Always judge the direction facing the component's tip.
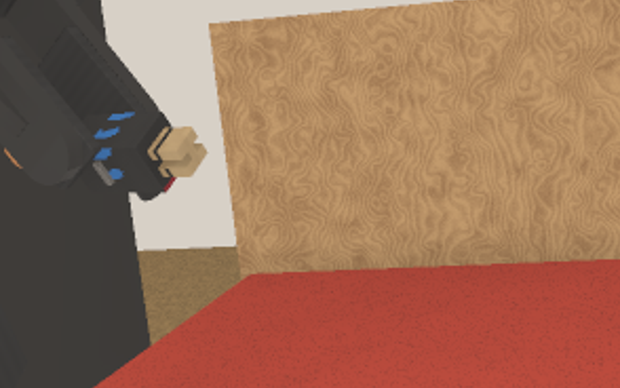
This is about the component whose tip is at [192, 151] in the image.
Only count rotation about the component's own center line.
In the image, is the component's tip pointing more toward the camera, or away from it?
toward
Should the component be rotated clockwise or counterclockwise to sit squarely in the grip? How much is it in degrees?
29° clockwise
